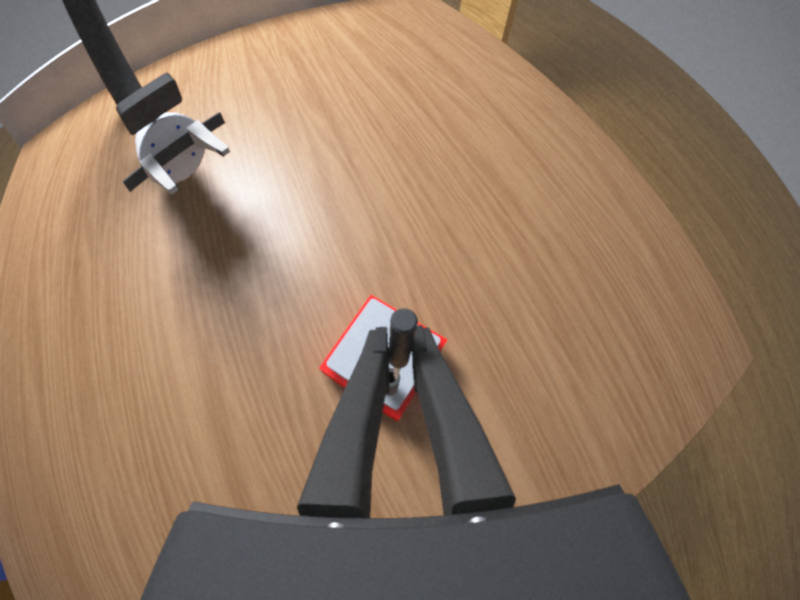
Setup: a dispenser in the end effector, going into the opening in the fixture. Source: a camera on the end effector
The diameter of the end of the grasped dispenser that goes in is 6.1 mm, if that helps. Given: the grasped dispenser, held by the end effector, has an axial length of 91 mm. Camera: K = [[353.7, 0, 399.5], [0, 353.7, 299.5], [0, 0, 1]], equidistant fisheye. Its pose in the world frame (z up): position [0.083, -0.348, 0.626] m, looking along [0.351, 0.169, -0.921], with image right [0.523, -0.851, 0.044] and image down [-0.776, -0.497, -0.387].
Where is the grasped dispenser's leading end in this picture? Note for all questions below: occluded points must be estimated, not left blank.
[396, 378]
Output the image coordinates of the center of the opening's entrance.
[390, 377]
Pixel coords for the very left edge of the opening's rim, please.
[384, 377]
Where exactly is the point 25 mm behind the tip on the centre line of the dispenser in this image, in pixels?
[397, 367]
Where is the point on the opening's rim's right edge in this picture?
[396, 377]
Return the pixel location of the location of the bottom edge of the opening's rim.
[390, 383]
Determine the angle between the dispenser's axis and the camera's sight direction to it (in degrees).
15
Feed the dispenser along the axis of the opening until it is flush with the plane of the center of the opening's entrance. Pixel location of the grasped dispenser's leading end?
[395, 383]
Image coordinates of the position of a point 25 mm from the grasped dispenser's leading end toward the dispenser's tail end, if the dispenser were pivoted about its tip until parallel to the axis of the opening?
[397, 370]
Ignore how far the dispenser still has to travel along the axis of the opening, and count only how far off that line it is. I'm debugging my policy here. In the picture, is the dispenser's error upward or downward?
Downward
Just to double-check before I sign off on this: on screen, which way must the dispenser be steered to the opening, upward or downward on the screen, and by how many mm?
Upward, 4.1 mm
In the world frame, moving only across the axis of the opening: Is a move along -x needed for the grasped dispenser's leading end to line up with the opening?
no
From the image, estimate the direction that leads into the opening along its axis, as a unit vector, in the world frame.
[0.00, 0.00, -1.00]
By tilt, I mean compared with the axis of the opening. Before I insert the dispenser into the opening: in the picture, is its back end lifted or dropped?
Lifted
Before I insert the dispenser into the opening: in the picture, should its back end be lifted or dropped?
Dropped
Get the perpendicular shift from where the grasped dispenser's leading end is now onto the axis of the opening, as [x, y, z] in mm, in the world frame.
[1.9, 4.9, 0.0]
